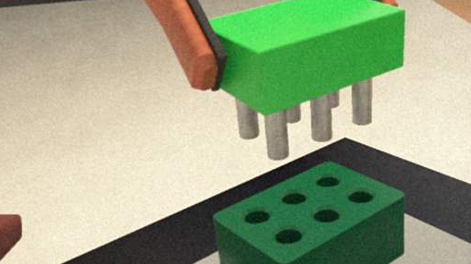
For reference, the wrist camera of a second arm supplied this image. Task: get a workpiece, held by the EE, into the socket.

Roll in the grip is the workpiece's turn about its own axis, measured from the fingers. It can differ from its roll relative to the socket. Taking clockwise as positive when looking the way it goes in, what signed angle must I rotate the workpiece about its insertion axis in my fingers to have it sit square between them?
5°
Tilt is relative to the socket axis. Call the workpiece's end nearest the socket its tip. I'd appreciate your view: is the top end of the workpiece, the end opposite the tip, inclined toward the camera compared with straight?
Yes
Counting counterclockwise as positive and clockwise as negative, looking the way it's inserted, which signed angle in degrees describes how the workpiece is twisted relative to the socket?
-5°
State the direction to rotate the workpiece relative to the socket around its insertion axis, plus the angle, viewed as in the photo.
counterclockwise, 5°
